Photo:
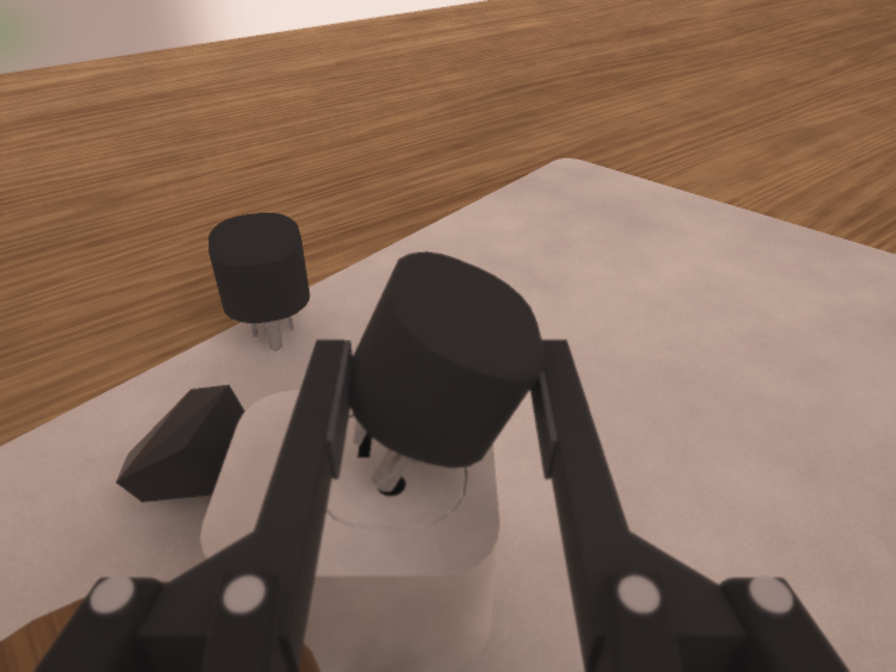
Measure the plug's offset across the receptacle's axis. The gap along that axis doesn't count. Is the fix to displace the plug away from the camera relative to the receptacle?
Yes
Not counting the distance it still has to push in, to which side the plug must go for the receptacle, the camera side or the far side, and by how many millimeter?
To the far side, 2.5 mm.
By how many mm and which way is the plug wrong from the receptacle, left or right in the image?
1.8 mm left
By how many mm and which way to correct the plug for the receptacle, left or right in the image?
1.8 mm right
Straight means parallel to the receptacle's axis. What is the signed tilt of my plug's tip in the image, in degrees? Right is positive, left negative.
-25°
